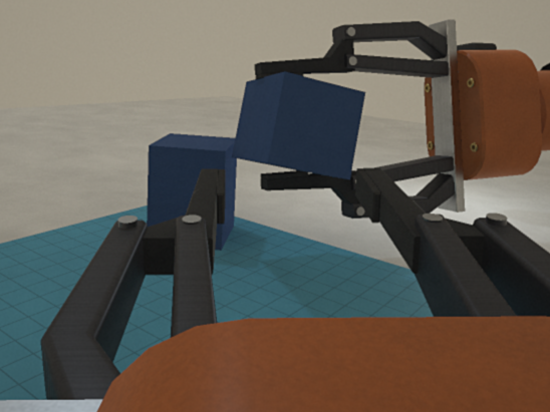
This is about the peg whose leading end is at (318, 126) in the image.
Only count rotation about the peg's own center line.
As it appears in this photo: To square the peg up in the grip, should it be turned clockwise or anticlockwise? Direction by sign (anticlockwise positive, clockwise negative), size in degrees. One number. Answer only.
15

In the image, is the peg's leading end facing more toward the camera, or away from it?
Toward
